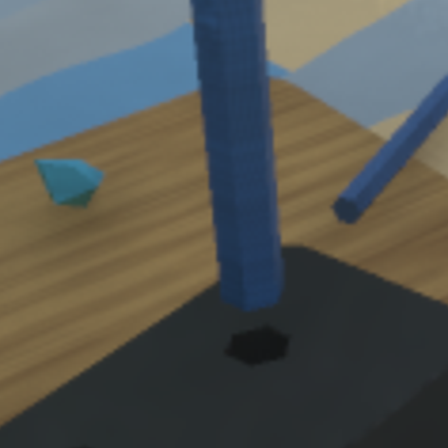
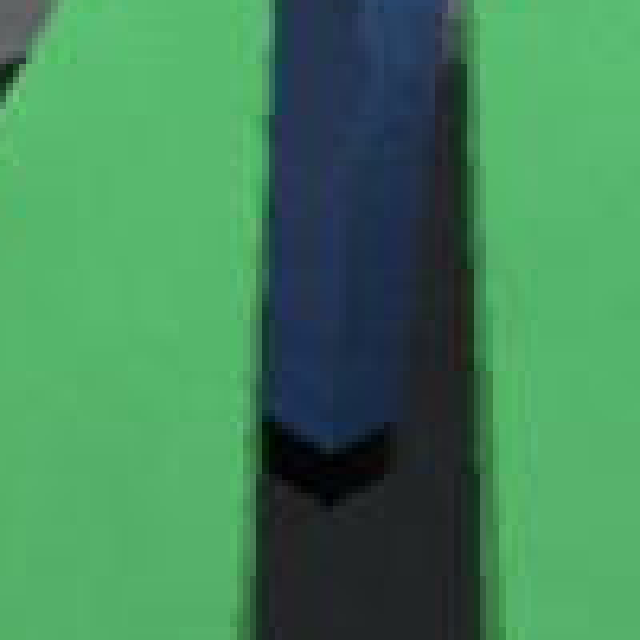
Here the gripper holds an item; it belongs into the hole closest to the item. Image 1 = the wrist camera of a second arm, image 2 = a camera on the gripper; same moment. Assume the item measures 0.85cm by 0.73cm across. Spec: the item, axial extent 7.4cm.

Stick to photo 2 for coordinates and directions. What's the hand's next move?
It's lined up and straight, so guide it straight in.

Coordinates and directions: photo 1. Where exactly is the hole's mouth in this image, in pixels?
(257, 344)

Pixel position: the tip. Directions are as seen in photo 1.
(252, 292)

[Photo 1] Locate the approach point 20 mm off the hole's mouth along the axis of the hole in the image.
(246, 212)

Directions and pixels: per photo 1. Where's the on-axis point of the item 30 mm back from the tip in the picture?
(233, 75)

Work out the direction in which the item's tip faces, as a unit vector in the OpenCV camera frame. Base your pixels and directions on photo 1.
[0.04, 0.74, 0.67]

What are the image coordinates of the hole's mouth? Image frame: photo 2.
(327, 427)

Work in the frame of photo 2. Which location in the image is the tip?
(331, 376)

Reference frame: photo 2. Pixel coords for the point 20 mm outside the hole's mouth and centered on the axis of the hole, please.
(337, 290)

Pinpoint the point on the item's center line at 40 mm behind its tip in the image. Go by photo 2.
(353, 56)

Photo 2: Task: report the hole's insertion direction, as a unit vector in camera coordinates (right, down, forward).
[0.02, 0.58, 0.82]

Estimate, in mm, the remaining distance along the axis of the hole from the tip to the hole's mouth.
8.1 mm

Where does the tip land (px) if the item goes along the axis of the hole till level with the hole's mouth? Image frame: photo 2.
(328, 429)

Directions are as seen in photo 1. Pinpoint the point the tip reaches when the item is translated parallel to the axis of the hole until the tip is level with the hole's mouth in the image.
(257, 344)
